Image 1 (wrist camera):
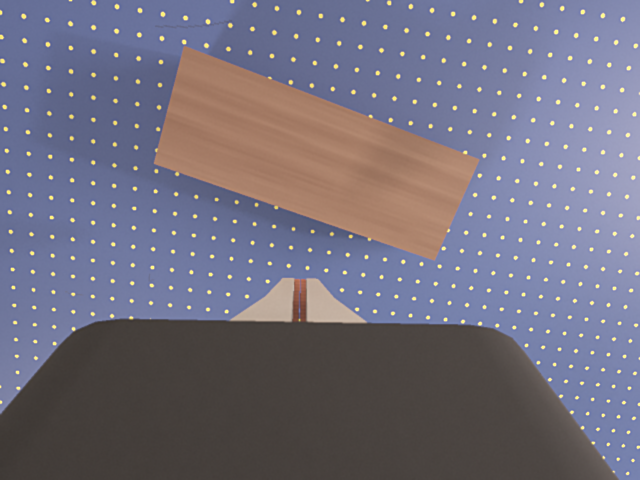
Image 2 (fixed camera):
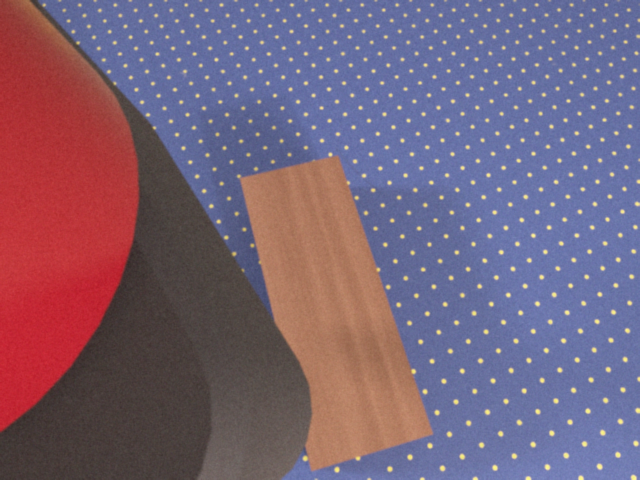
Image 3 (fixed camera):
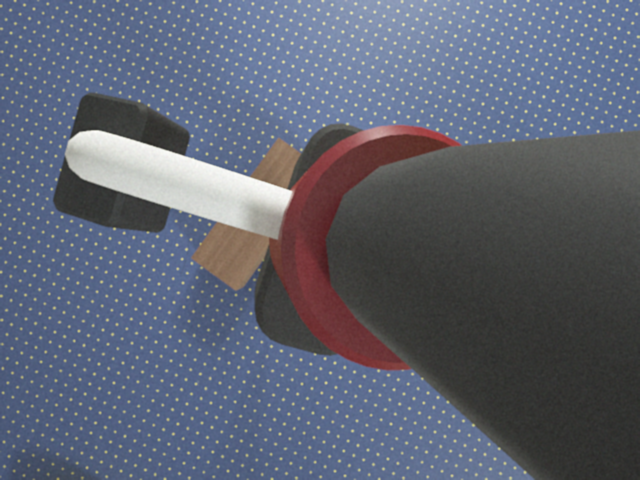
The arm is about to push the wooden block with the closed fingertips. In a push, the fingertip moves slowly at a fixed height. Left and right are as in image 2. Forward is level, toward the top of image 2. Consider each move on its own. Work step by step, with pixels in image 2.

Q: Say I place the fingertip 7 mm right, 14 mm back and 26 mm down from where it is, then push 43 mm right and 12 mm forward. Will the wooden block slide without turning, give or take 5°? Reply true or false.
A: Center of mass: (325, 302)
Path: (240, 381) to (353, 349)
Looking along the push, its line passes 23 mm right of the center of mass.
Pushing on the right turns it counterclockwise.
Answer: false

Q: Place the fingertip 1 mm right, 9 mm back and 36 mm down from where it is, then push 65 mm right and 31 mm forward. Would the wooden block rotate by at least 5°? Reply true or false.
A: Center of mass: (325, 302)
Path: (228, 370) to (388, 294)
Looking along the push, its line passes 8 mm right of the center of mass.
Pushing on the right turns it counterclockwise.
Answer: true
